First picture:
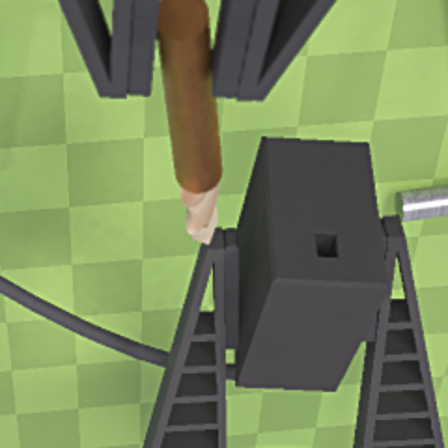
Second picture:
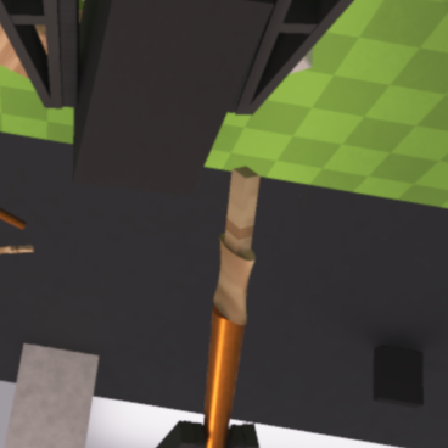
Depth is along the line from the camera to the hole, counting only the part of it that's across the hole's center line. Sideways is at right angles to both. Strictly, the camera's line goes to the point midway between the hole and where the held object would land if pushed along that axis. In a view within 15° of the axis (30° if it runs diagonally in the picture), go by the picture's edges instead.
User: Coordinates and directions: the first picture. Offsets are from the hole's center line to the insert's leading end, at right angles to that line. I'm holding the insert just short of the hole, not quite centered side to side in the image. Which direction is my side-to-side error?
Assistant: Leftward.
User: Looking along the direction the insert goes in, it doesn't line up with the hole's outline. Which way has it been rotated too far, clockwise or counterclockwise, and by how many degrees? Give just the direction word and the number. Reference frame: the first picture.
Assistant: clockwise 20.2
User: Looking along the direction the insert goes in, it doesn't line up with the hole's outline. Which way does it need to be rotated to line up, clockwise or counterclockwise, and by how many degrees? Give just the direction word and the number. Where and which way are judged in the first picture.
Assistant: counterclockwise 20.2
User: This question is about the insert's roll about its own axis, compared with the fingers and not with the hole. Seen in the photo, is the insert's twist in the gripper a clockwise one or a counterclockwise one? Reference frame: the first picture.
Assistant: It's a clockwise twist.
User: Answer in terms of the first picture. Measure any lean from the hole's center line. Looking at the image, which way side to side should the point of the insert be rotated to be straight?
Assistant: Left
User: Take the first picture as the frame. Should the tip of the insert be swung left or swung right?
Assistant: It should be swung left.
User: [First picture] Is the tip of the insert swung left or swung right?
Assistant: It's swung right.
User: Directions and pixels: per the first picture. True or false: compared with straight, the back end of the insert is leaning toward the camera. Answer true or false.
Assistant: true
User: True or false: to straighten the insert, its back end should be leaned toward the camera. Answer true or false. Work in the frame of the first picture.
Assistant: false
